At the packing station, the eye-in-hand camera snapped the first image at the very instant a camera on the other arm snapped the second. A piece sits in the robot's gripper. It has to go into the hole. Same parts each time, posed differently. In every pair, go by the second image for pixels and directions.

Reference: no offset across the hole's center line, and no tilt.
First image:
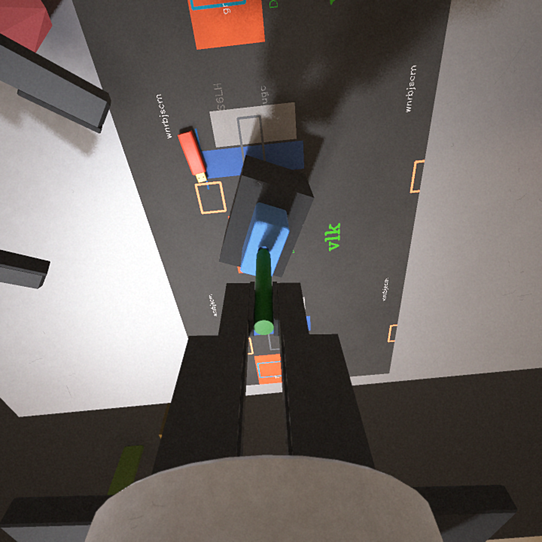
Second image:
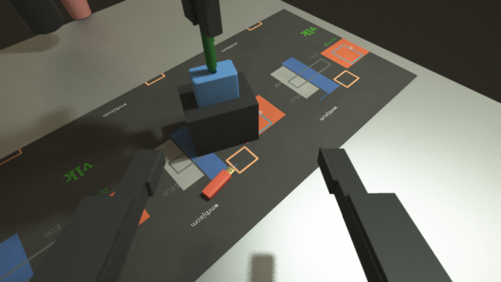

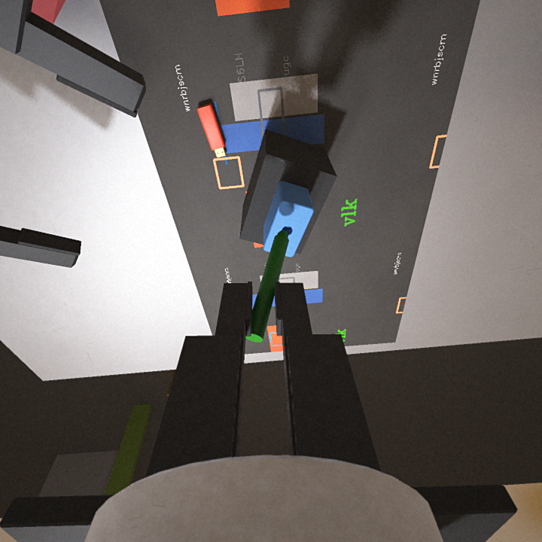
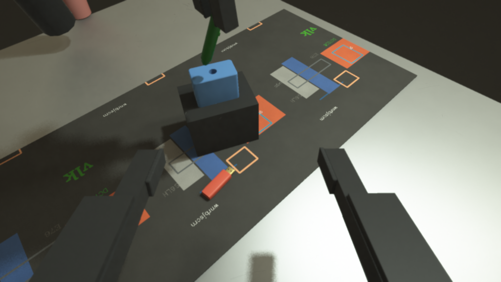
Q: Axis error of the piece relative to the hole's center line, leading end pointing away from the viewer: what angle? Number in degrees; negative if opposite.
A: 7
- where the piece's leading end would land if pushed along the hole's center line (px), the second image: (207, 76)

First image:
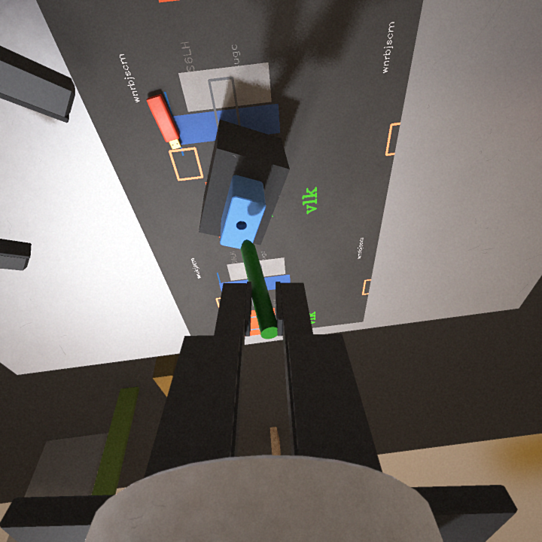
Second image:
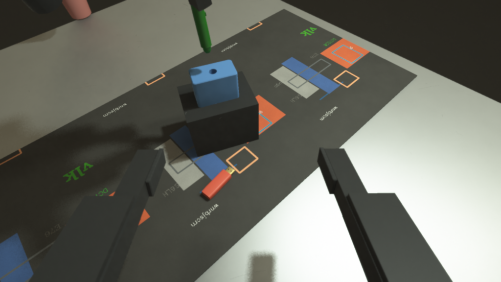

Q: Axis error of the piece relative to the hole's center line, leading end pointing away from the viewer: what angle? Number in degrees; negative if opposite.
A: -7
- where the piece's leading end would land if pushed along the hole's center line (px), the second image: (210, 69)
